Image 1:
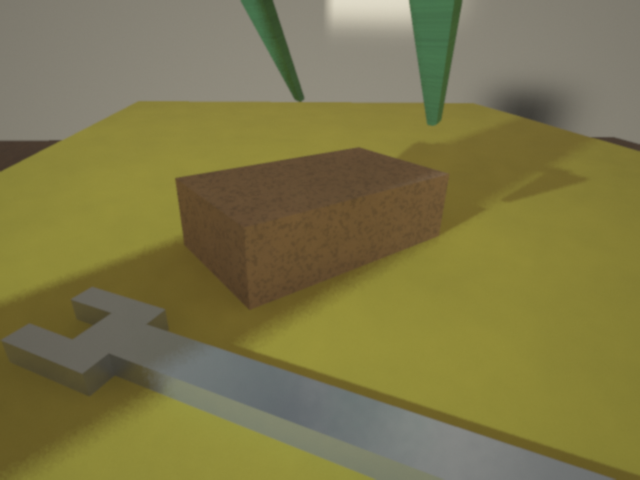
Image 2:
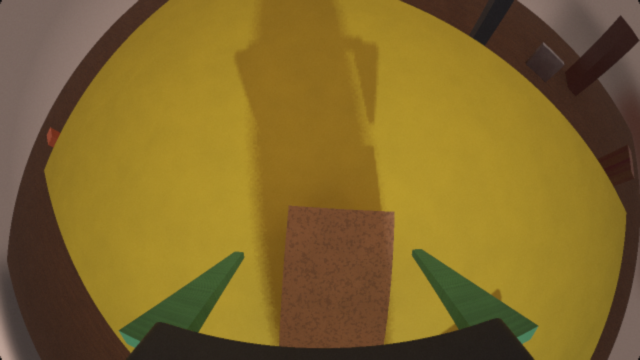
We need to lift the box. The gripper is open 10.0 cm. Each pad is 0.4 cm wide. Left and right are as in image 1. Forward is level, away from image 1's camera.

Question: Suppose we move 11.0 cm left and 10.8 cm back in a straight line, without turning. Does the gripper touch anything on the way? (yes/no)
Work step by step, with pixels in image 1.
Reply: Path of the gripper's tip: [357, 110] to [65, 150]
Height above the table: 7.2 cm to 7.2 cm
Nothing is in the way.
Answer: no
